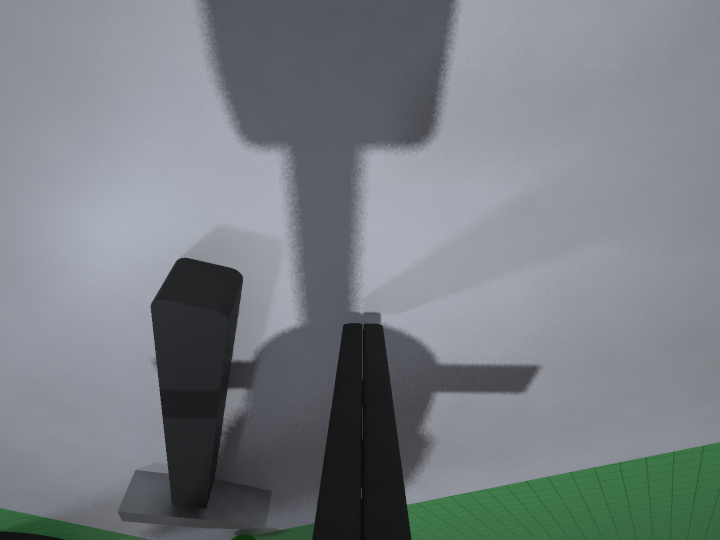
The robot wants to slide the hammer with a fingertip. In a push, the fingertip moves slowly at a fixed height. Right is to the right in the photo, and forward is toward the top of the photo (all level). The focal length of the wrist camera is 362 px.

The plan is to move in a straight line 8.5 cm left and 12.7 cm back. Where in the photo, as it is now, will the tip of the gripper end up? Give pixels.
(208, 469)

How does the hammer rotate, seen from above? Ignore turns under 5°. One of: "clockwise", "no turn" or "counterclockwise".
counterclockwise
